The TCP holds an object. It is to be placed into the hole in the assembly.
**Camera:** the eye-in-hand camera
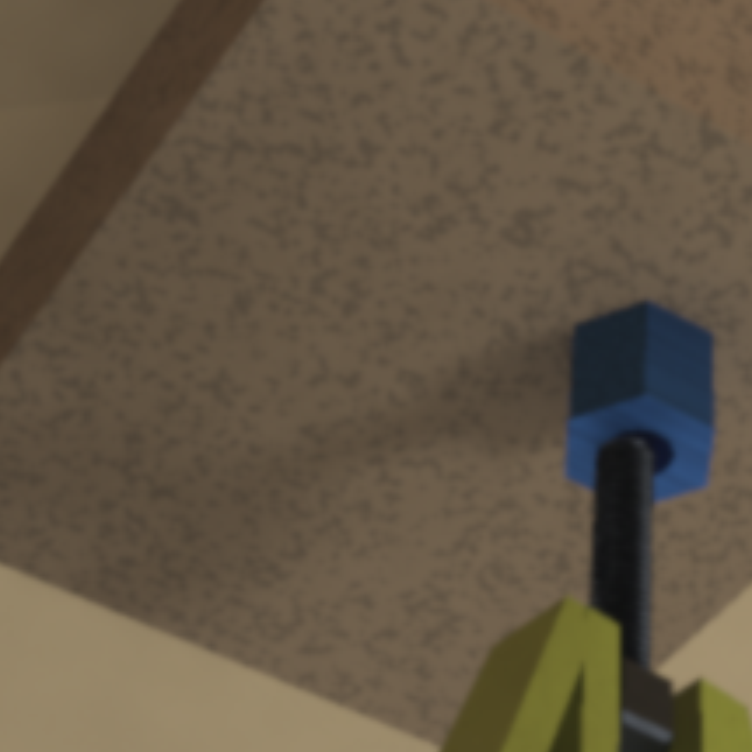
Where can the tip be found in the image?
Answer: (624, 455)
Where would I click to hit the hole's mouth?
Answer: (638, 453)
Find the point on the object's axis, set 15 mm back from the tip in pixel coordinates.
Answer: (619, 644)
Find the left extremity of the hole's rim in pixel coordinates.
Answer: (603, 453)
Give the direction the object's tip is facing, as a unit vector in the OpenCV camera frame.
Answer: [0.02, -0.57, 0.82]
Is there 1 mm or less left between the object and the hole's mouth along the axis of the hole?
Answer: Yes
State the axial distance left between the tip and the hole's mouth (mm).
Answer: 0.1 mm
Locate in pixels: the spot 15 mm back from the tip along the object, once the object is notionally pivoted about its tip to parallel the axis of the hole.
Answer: (619, 644)
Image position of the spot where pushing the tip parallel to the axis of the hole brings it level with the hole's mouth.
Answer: (624, 454)
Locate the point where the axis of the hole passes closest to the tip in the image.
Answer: (638, 455)
